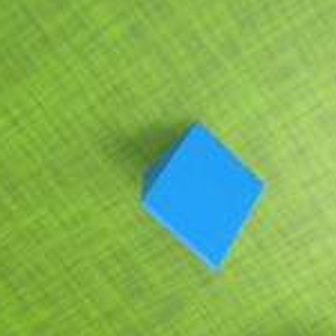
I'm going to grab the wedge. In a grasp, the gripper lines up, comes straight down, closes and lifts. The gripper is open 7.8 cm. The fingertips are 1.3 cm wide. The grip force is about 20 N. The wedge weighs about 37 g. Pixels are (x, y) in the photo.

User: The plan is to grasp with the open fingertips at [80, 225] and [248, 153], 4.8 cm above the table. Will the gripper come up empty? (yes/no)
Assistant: yes
